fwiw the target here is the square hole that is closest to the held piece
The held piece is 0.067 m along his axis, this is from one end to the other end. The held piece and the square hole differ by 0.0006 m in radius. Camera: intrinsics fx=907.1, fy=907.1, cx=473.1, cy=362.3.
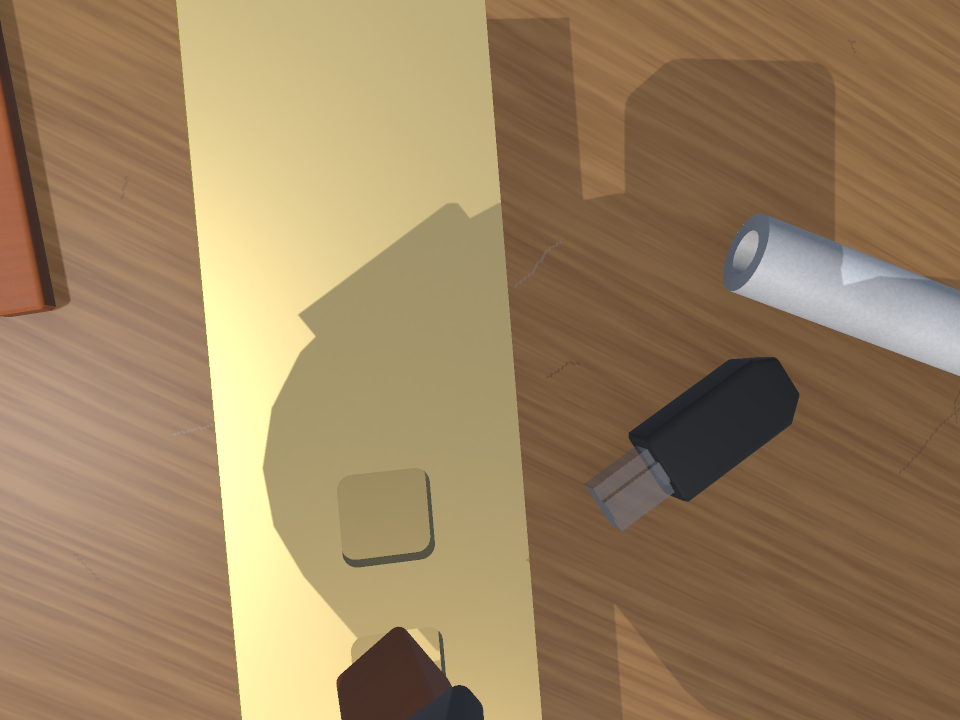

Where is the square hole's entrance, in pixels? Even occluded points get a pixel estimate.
[400, 676]

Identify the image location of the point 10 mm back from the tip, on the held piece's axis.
[403, 715]

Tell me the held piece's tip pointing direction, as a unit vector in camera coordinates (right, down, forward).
[-0.20, 0.01, 0.98]

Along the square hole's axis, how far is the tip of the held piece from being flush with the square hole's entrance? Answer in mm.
5 mm

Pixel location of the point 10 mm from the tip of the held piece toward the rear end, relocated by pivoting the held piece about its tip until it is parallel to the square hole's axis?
[402, 717]

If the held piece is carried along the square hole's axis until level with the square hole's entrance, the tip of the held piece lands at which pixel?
[388, 665]

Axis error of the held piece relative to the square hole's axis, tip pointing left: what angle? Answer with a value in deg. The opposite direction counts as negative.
+1.0

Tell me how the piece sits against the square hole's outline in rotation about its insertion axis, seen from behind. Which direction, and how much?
Counterclockwise, 34.4 degrees

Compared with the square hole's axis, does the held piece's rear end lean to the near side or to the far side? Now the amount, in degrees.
1.3° to the near side

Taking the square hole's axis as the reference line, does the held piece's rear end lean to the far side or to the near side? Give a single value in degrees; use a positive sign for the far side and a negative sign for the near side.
-1.3

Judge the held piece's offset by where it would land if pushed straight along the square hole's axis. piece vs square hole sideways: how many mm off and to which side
1 mm, left

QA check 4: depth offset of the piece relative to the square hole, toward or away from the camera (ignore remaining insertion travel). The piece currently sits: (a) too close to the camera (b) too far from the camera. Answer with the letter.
a

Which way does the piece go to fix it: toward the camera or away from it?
Away from the camera, 2 mm.
